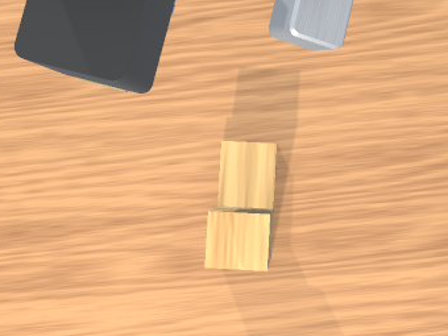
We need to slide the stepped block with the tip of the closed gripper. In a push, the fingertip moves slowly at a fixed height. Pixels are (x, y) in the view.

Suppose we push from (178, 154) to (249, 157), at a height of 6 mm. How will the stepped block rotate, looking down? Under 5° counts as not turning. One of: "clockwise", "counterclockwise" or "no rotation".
clockwise
